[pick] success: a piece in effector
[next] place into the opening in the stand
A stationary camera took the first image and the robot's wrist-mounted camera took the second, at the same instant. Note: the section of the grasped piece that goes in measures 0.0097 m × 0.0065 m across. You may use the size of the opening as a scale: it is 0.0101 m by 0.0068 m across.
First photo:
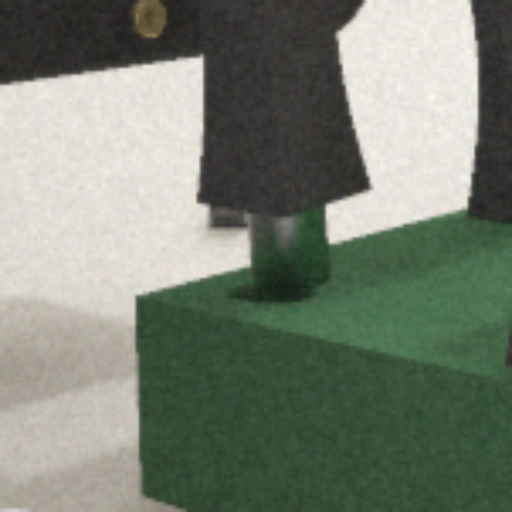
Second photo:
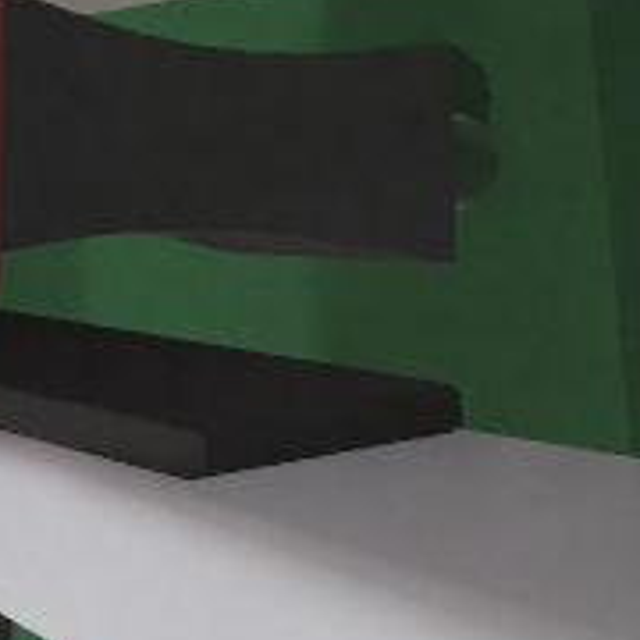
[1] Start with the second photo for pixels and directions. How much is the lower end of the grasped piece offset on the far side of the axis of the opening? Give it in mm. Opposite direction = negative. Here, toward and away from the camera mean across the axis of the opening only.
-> -1.2
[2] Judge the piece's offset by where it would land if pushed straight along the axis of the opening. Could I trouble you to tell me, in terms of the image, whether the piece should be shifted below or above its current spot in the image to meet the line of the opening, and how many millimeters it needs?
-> Above, 4.1 mm
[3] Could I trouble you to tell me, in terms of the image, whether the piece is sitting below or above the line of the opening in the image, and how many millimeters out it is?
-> Below, 4.1 mm
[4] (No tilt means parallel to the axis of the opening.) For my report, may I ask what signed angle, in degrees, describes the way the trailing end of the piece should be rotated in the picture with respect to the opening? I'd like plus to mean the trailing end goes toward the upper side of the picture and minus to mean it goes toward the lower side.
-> -4°
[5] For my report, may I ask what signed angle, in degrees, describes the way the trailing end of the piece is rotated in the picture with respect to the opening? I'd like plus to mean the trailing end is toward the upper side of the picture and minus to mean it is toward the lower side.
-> +4°
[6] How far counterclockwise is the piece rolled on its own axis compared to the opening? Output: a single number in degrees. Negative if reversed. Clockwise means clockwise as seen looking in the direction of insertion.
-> -2
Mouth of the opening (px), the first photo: (270, 292)
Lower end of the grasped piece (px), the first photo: (291, 279)
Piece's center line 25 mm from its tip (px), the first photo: (270, 49)
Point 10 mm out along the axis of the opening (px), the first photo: (266, 197)
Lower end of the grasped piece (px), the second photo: (423, 163)
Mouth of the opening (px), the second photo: (405, 101)
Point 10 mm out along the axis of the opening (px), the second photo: (306, 102)
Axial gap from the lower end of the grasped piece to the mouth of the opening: 0.4 mm
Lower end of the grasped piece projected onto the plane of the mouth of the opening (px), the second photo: (426, 162)
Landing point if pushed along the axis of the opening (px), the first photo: (291, 283)
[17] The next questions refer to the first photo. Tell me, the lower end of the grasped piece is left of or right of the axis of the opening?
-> Right
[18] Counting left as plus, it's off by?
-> -2.4 mm
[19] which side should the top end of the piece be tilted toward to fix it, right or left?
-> right
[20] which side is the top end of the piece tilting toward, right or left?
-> left
